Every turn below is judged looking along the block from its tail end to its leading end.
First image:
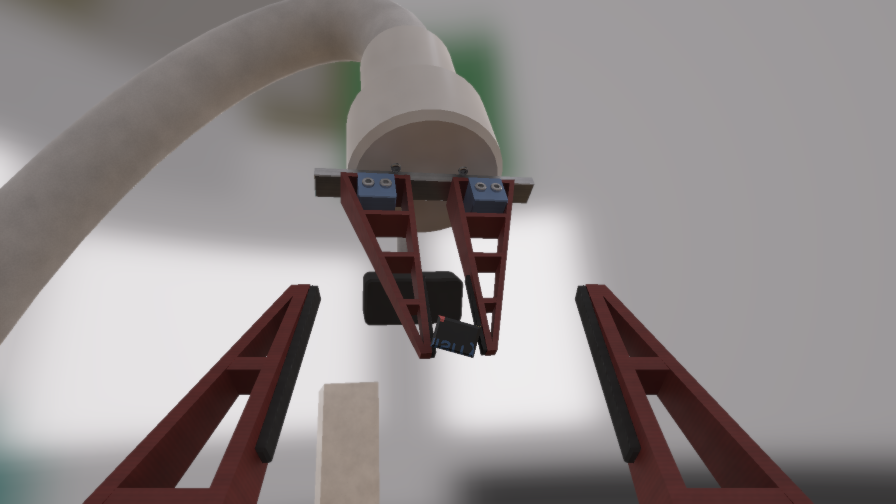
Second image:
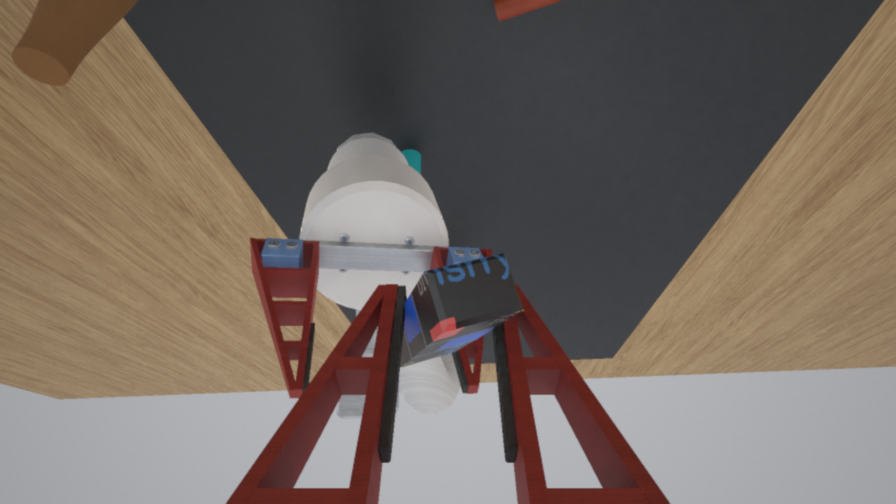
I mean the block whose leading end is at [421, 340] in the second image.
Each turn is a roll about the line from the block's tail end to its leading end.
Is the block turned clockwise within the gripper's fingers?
No

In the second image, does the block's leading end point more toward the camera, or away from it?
Away

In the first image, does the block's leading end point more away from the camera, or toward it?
Toward

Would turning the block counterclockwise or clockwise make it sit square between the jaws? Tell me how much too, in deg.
Clockwise, 18 degrees
